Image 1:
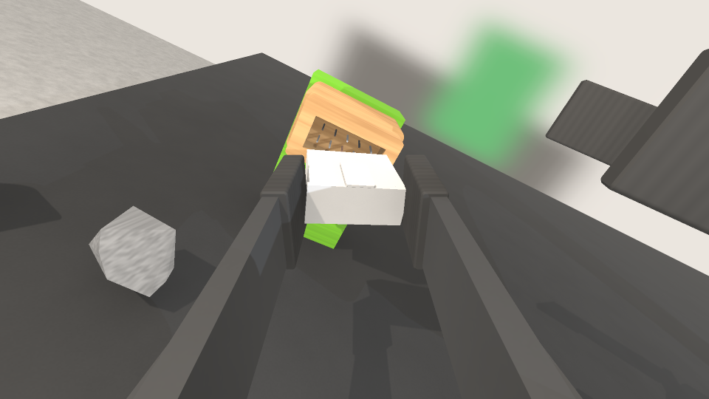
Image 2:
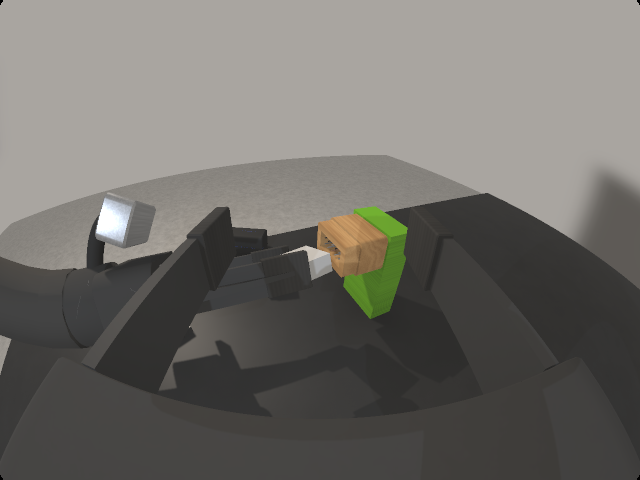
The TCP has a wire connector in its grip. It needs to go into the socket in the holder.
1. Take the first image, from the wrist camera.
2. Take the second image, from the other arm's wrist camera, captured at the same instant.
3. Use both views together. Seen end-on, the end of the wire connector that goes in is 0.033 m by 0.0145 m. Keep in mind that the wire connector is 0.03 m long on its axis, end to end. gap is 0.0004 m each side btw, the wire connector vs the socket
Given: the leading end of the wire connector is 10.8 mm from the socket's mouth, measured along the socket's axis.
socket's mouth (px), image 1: (344, 148)
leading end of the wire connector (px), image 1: (345, 167)
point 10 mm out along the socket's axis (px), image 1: (343, 155)
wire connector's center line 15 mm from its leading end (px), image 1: (350, 185)
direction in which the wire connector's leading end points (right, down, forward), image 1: [-0.16, -0.53, 0.83]
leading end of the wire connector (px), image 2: (318, 257)
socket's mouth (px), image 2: (329, 248)
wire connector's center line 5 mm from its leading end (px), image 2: (313, 259)
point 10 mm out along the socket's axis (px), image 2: (318, 250)
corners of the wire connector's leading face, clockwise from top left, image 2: (306, 245), (330, 253), (332, 270), (309, 261)
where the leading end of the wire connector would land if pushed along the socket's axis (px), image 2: (330, 254)
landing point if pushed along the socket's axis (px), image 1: (345, 159)

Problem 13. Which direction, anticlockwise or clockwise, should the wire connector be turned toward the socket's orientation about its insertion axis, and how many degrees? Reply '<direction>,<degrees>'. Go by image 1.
clockwise,18

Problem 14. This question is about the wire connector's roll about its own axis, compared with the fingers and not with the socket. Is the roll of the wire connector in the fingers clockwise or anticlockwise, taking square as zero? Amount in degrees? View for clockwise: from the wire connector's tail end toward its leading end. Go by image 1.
clockwise, 8°

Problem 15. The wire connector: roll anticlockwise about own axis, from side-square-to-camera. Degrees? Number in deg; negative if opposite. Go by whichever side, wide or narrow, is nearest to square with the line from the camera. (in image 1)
-23

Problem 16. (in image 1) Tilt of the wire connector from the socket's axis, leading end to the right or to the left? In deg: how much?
left, 10°

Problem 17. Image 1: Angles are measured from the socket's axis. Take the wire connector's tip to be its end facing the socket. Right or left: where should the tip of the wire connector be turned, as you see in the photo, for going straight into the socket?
right

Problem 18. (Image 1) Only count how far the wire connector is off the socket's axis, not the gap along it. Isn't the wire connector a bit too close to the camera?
No

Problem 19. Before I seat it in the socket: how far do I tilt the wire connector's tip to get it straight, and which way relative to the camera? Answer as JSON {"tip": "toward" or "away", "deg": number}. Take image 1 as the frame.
{"tip": "away", "deg": 5}

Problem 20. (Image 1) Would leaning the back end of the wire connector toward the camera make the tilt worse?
No

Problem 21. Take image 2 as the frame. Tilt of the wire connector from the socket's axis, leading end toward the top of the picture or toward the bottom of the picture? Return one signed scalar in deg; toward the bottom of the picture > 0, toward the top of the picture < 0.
-8

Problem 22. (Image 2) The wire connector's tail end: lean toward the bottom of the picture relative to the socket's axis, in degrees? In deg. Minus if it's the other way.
8
